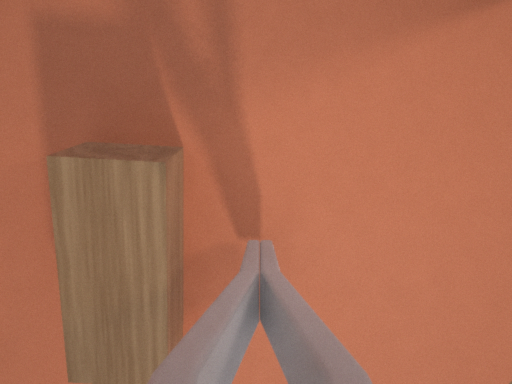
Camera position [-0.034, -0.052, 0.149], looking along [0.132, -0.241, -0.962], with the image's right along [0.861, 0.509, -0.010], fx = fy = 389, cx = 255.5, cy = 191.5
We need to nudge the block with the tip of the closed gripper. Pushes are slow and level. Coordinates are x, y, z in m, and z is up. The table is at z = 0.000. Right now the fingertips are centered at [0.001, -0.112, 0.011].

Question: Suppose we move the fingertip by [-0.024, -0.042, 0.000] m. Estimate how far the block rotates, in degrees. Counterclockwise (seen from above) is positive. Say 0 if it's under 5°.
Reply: -21
